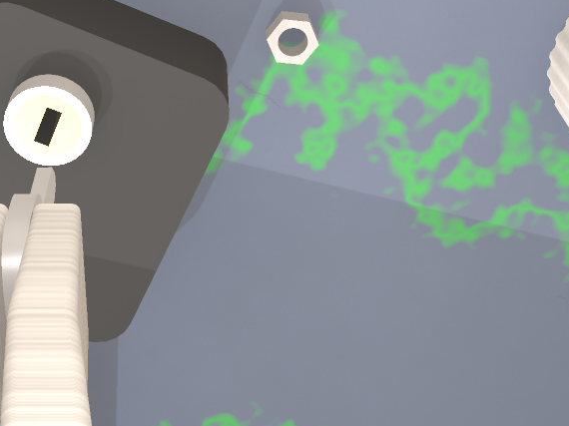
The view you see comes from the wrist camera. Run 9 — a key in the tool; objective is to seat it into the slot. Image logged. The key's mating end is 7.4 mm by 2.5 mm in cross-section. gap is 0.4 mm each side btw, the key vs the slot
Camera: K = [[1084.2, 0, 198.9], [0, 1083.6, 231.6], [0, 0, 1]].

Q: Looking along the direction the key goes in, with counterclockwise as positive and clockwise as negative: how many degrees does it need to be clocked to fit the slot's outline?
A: -23°

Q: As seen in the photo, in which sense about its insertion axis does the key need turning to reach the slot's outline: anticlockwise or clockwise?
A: clockwise

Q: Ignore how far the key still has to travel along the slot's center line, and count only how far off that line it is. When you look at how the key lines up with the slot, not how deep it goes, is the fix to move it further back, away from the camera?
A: Yes
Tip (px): (48, 178)
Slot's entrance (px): (47, 126)
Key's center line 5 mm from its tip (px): (44, 192)
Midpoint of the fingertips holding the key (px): (27, 273)
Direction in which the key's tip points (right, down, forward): [-0.01, -0.50, 0.87]
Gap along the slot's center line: 30.3 mm
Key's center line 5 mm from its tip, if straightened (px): (44, 193)
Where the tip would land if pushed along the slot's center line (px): (67, 103)
